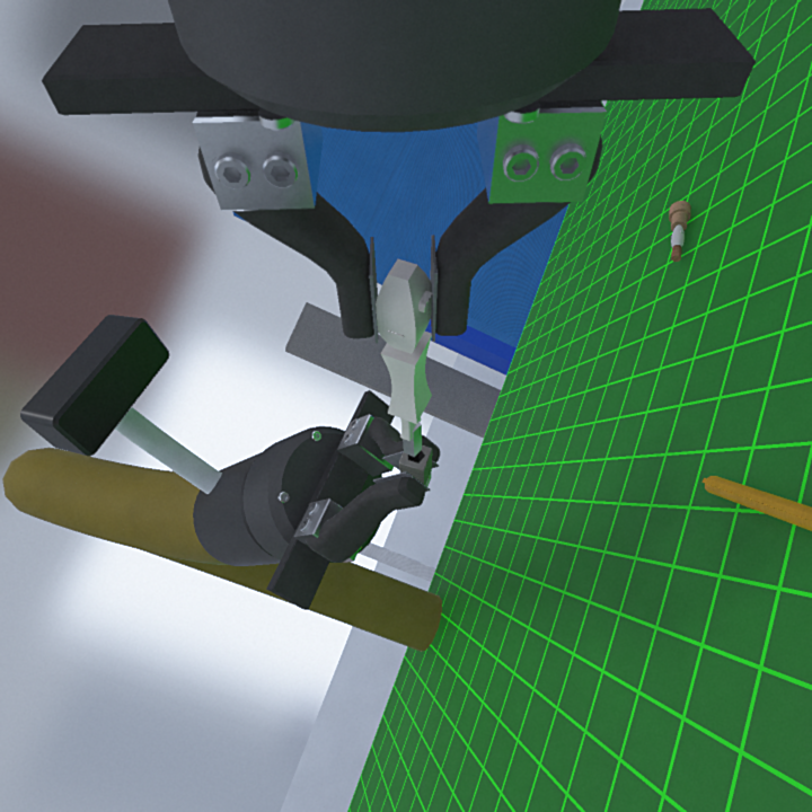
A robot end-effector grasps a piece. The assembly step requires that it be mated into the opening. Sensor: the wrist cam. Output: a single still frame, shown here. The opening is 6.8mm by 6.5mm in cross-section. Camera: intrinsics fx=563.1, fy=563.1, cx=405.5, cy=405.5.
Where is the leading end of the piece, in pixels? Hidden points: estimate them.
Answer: (412, 448)
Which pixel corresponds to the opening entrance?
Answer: (415, 455)
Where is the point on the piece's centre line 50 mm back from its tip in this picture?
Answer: (407, 365)
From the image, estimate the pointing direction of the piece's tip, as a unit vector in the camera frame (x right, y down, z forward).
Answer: [0.03, 0.53, 0.85]
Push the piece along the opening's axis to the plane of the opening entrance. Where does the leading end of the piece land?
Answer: (412, 469)
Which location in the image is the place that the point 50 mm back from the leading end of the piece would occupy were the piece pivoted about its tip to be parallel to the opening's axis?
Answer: (410, 356)
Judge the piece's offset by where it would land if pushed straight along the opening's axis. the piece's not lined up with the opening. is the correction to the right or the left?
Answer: to the right
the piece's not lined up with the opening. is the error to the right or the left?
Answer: to the left
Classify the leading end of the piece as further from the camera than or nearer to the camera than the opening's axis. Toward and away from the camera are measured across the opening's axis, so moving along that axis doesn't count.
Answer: Nearer
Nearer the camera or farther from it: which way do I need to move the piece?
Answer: Farther from it.
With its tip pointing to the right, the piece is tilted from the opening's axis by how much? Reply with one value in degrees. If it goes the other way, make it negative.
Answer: +0.8
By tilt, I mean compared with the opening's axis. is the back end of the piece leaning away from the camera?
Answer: no
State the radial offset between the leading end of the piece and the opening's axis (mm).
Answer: 6.0 mm
